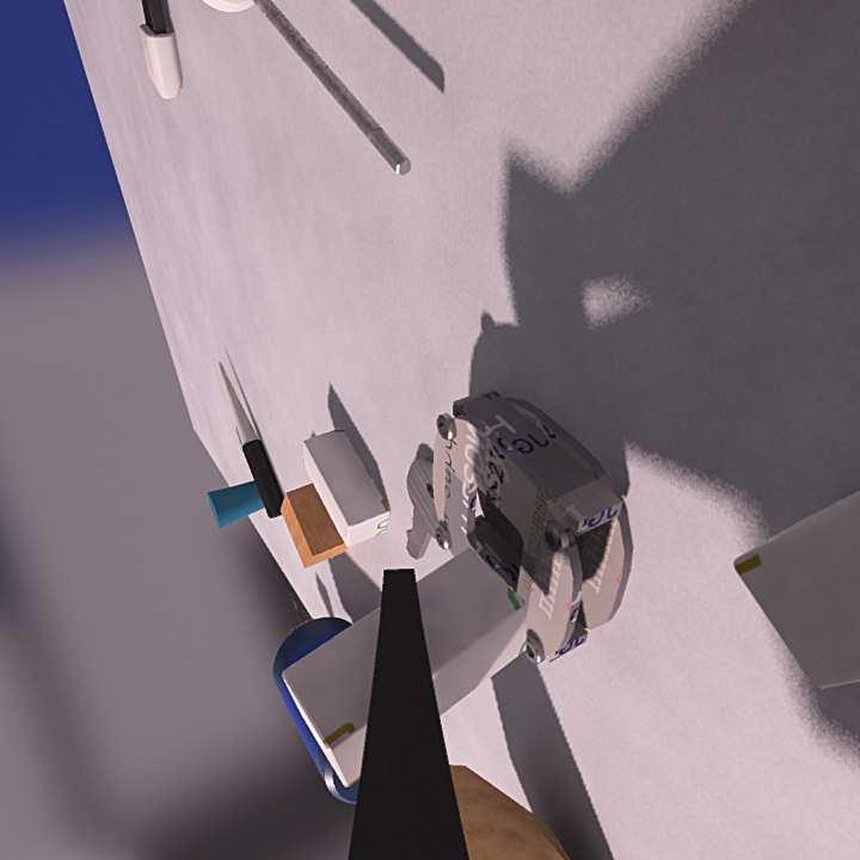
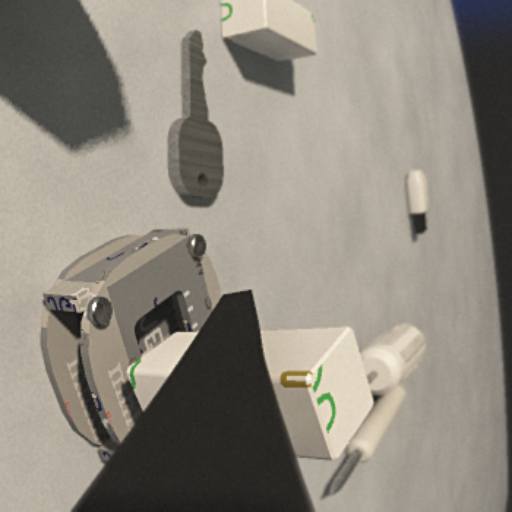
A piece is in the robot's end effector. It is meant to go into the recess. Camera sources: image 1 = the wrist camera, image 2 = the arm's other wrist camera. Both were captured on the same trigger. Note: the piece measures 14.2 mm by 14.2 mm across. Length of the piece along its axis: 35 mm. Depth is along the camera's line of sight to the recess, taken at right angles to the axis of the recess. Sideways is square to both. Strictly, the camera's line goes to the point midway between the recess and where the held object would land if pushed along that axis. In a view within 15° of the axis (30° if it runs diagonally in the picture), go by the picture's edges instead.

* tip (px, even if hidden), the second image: (165, 384)
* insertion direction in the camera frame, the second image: [-0.87, 0.10, 0.48]
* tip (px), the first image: (498, 597)
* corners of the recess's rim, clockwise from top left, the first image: (469, 478), (524, 536), (515, 598), (465, 539)

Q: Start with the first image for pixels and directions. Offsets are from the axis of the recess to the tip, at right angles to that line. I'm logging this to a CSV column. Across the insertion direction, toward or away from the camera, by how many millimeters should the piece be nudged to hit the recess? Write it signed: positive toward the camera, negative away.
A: -7.6

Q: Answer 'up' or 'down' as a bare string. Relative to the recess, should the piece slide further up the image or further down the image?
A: up

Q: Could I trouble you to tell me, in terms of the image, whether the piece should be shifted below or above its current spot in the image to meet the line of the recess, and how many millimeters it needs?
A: Above, 9.3 mm
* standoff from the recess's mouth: 7.3 mm
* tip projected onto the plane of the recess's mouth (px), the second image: (133, 379)
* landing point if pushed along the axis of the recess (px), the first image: (534, 579)
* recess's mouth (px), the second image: (168, 342)
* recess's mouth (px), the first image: (492, 538)
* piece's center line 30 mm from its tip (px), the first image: (341, 710)
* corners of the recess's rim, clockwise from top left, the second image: (132, 324), (181, 286), (200, 357), (155, 400)
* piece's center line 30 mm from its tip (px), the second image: (316, 392)

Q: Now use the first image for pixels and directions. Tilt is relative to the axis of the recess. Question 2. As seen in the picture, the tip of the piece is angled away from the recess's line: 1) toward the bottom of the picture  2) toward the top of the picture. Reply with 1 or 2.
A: 2
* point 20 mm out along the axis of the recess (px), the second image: (259, 350)

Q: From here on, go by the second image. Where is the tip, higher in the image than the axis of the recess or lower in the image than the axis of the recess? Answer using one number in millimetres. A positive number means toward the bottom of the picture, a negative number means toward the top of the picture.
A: 7.8
